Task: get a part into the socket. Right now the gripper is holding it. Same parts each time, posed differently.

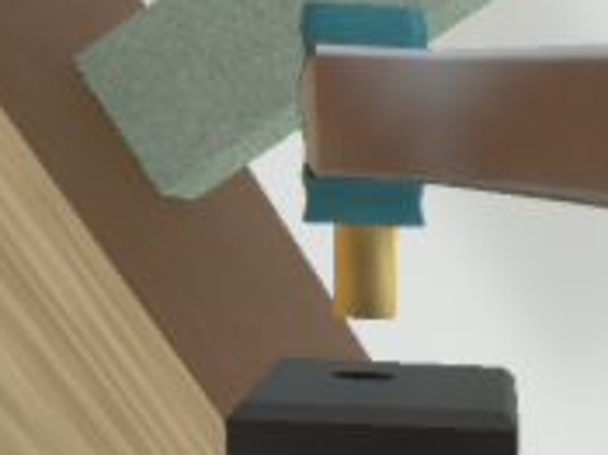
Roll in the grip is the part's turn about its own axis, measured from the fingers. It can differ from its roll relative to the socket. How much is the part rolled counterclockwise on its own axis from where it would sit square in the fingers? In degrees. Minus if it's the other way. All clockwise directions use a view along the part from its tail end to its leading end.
+3
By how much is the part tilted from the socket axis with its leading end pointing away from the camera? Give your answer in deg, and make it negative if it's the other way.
-2
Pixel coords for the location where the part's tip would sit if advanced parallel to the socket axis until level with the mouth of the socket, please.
(364, 373)
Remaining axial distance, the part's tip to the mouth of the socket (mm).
8.8 mm

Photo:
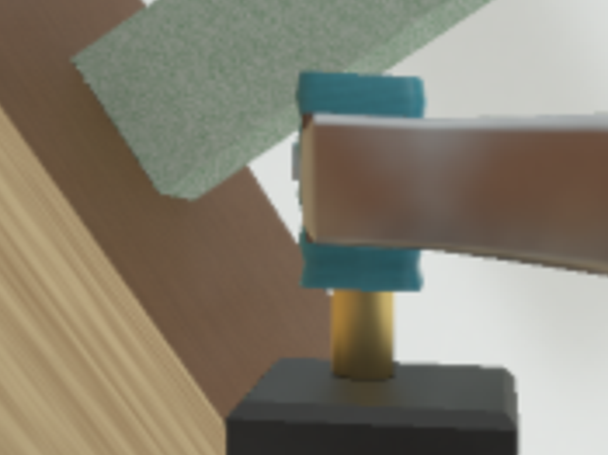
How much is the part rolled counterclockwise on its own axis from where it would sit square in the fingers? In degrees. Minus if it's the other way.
0
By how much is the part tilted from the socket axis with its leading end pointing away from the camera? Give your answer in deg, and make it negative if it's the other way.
0
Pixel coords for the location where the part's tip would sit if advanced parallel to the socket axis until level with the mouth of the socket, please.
(363, 375)
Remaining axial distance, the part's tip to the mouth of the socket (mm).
0.2 mm

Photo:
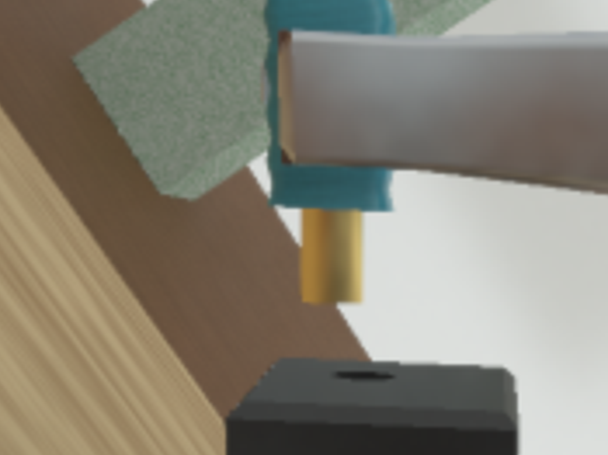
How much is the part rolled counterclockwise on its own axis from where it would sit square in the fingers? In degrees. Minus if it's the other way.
-11
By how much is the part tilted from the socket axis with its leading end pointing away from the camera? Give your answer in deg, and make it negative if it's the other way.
-4
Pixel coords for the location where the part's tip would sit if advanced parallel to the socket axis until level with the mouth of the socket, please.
(333, 369)
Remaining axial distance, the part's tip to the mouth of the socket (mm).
10.4 mm

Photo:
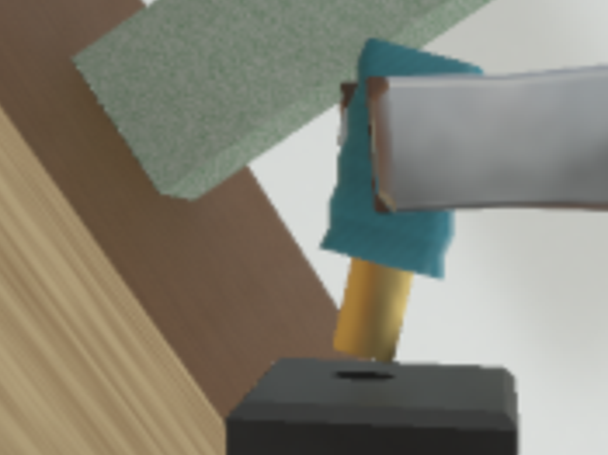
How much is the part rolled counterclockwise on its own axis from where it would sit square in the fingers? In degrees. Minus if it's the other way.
-23
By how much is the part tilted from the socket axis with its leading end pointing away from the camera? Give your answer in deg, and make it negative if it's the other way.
-5
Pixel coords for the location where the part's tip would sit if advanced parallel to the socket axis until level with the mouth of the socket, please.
(363, 381)
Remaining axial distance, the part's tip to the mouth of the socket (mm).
3.9 mm

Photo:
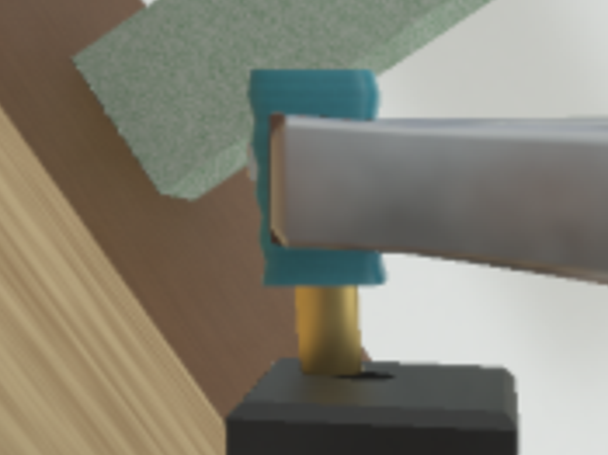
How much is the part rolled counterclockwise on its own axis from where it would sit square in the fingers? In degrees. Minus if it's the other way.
-11
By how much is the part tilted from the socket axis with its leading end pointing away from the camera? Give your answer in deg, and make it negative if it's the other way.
-1
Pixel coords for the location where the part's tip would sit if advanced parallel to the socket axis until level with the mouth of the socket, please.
(331, 374)
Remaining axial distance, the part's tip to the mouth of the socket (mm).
0.4 mm

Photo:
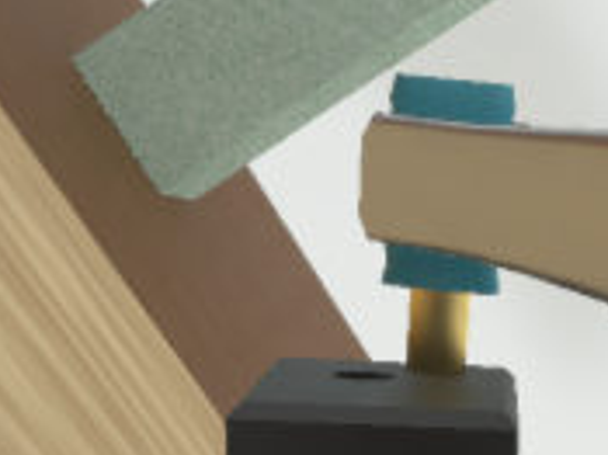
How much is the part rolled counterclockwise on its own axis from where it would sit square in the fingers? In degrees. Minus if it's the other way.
+28
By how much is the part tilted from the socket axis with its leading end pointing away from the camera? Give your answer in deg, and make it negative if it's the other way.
+2
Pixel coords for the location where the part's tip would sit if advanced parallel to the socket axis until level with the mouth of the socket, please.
(435, 373)
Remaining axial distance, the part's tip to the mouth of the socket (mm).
0.4 mm

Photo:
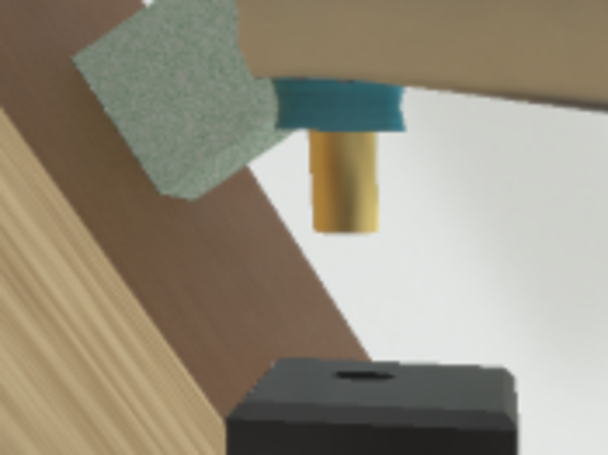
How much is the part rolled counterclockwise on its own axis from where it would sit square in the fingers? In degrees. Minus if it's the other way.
+27
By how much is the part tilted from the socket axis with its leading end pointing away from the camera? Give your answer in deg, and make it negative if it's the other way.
0
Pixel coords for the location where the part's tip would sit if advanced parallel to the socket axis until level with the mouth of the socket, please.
(347, 379)
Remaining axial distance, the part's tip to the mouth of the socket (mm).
21.8 mm
